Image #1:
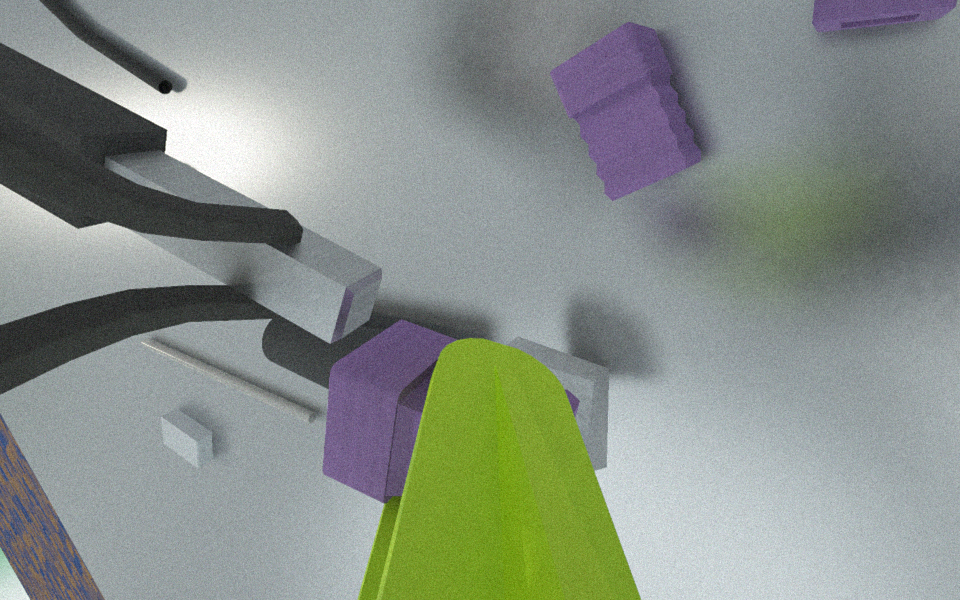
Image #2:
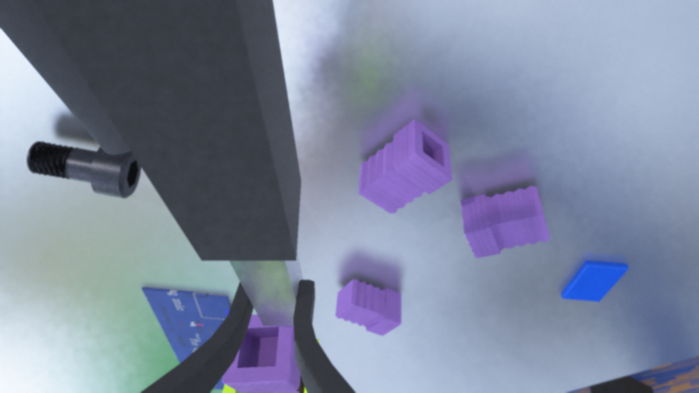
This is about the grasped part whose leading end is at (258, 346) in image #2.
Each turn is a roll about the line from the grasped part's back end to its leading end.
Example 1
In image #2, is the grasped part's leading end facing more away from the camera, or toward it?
toward
